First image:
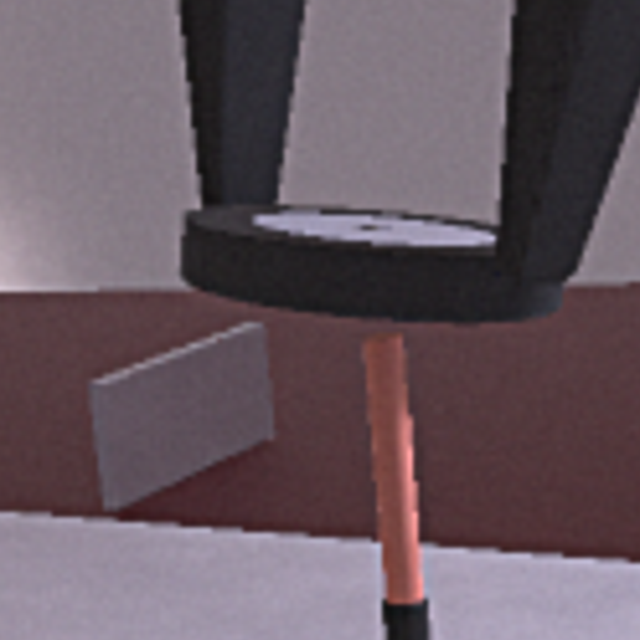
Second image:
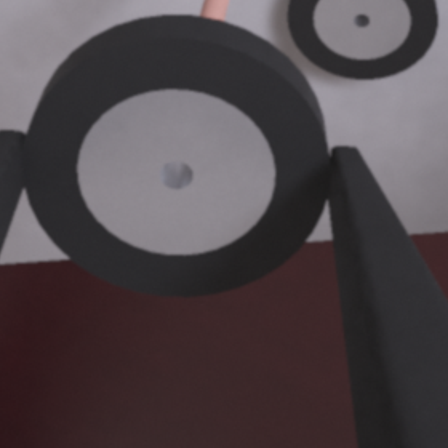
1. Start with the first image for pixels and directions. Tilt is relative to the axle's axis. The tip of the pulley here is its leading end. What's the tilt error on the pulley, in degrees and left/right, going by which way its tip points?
10° left
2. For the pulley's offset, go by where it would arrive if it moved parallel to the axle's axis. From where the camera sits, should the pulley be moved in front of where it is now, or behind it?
behind
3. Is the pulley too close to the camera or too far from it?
Too close
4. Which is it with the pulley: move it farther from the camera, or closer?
Move it farther from the camera, 1.7 mm.
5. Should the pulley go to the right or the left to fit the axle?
It should go to the right.
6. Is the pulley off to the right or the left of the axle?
It's off to the left.
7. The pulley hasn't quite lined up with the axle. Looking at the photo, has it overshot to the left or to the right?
It has overshot to the left.
